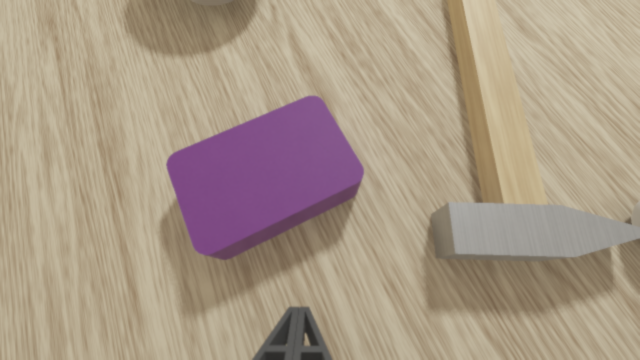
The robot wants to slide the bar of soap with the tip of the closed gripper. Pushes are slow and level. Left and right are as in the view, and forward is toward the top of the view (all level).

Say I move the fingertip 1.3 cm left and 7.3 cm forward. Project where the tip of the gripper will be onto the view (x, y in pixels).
(278, 157)

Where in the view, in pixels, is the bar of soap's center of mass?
(268, 176)

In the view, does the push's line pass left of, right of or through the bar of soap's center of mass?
Right of it

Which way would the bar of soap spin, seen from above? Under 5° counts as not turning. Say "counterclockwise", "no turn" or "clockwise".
counterclockwise

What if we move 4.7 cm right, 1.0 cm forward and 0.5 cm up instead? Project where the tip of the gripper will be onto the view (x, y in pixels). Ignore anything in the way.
(413, 291)

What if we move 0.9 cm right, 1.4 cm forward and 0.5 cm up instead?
(321, 281)

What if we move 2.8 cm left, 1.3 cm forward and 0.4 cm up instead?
(232, 284)

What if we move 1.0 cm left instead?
(276, 316)
